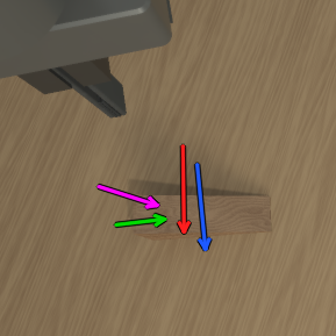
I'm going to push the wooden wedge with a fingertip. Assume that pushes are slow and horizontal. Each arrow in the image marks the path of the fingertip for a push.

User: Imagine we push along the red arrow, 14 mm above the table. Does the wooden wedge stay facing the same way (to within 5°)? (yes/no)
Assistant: no
